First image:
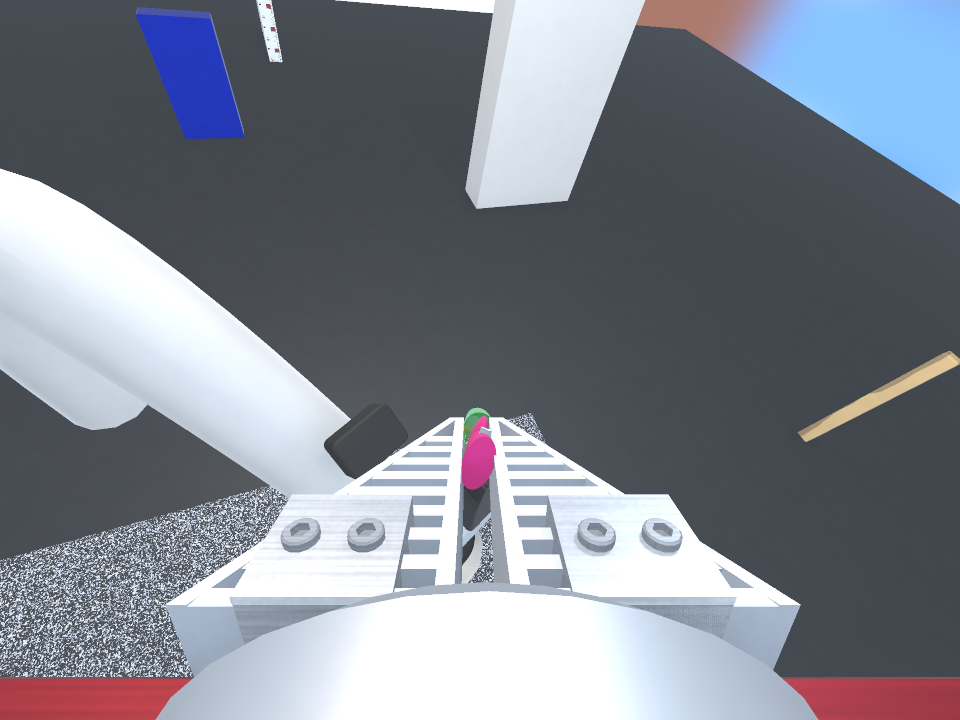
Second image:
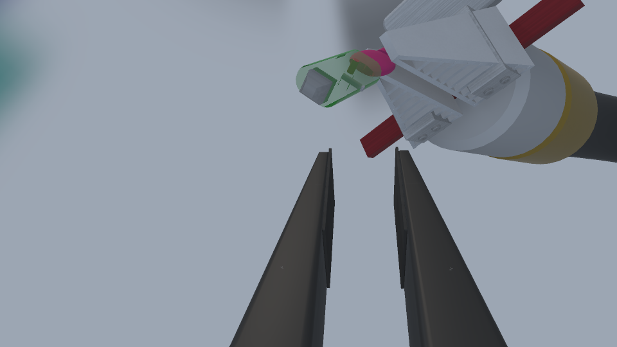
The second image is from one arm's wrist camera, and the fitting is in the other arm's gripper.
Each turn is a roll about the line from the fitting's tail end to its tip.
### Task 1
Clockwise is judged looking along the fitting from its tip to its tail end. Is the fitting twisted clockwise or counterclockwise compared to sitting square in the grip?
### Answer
Counterclockwise
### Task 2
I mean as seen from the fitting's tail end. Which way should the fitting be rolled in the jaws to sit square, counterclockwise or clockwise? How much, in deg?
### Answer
21 deg counterclockwise
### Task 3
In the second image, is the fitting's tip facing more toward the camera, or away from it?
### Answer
Toward
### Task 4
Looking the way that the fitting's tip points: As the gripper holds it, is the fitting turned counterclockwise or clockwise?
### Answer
Clockwise
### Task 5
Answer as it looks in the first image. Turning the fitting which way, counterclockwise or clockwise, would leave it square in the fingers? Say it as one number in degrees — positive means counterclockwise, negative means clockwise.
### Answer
21
